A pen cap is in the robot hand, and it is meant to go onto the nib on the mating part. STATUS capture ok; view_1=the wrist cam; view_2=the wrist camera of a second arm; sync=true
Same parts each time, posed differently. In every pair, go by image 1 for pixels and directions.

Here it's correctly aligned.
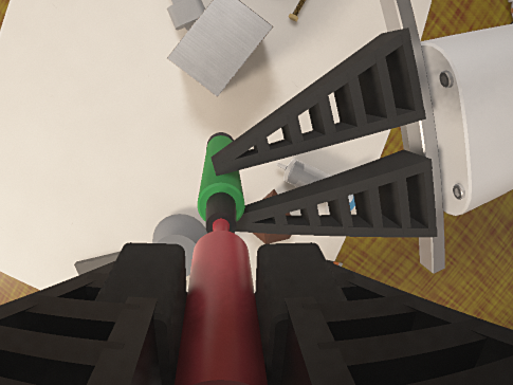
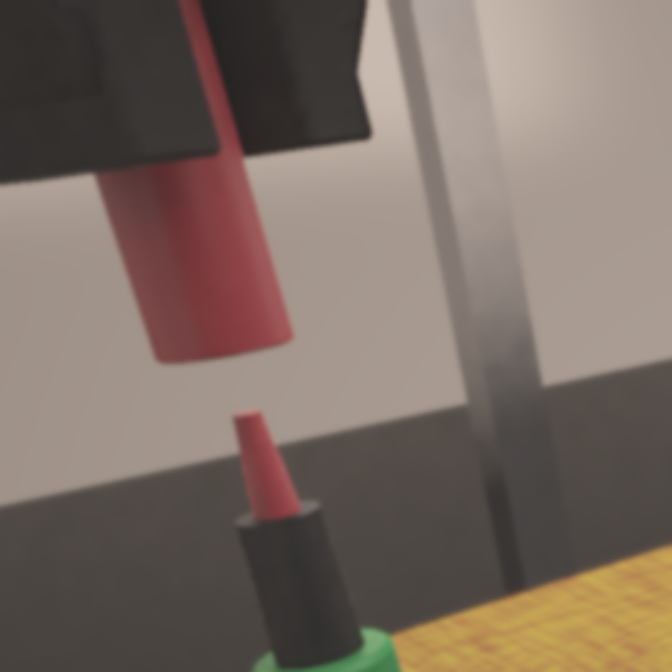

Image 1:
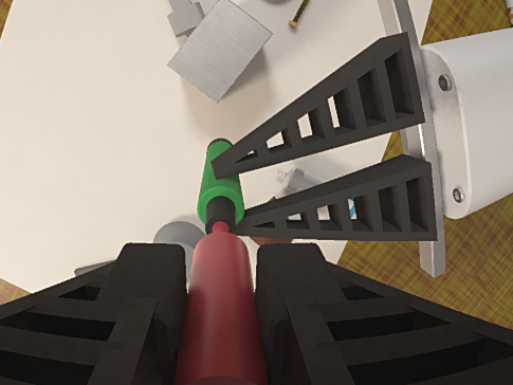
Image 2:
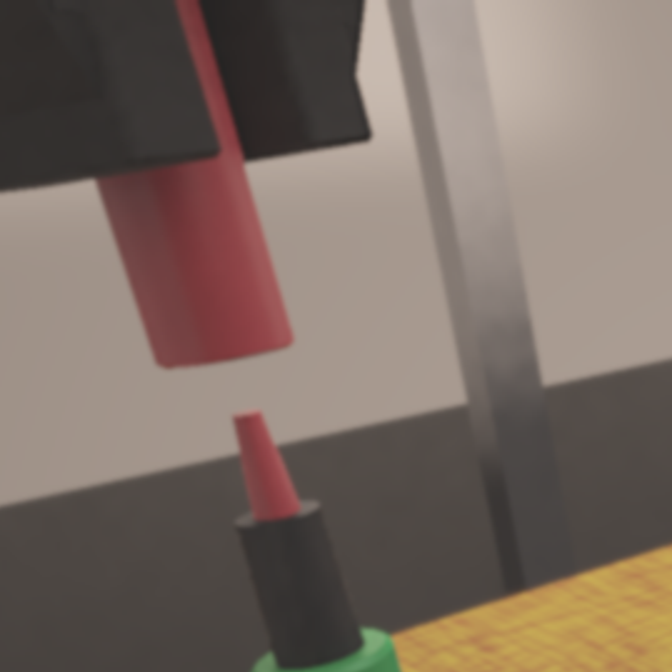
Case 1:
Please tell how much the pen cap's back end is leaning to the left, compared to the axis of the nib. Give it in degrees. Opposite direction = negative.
0
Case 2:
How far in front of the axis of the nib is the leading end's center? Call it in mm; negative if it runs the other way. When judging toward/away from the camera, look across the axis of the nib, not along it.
0.0
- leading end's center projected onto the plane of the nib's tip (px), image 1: x=221, y=245
